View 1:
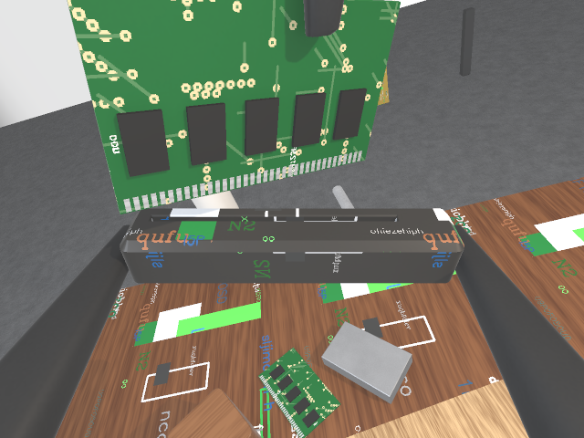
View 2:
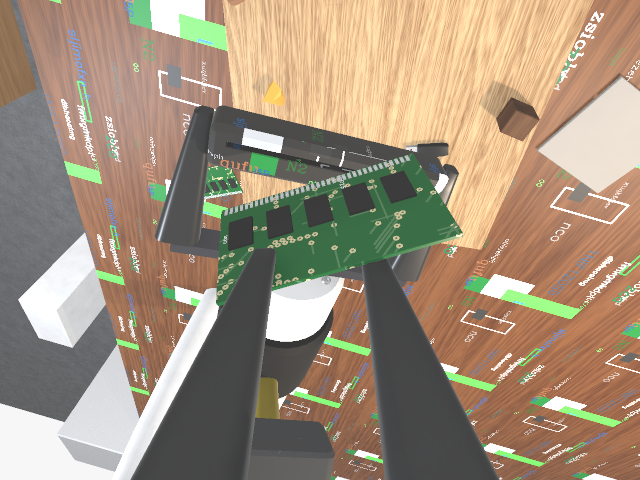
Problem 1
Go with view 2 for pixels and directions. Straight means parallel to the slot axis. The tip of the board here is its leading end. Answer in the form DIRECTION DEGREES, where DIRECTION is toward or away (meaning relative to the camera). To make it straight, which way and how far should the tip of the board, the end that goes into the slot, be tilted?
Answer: toward 2

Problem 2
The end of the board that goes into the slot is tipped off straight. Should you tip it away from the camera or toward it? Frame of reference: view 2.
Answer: toward

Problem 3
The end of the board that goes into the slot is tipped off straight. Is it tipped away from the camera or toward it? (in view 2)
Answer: away

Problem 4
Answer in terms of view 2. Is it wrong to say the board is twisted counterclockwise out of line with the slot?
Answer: No

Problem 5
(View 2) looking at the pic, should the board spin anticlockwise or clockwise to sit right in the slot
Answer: clockwise

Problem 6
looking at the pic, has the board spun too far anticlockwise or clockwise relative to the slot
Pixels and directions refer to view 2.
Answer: anticlockwise

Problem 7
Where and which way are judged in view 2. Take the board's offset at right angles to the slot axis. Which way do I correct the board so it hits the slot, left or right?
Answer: right

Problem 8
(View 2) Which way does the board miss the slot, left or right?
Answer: left

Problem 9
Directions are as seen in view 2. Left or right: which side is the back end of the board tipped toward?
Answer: Right

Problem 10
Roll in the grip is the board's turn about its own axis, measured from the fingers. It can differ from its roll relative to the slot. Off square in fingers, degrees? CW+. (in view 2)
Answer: -15°

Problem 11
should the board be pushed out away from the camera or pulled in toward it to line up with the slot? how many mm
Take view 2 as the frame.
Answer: pushed out away from the camera, 1.0 mm
